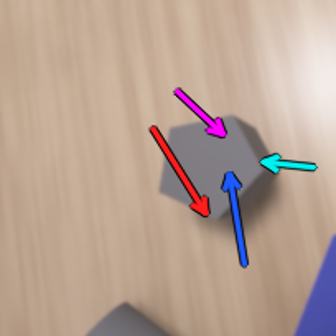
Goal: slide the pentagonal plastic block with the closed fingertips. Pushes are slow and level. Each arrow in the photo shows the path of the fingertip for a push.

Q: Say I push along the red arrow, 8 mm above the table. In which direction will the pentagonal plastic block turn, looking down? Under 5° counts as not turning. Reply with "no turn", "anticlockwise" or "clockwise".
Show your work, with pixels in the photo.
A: The push goes from (153, 128) to (205, 213).
In the photo, it goes mostly down.
The center of mass is at (224, 166). Projected to the push's height, it's at (232, 167).
The push's line passes left of the center of mass.
Pushing down, left of the center of mass, turns it counterclockwise.
Answer: anticlockwise
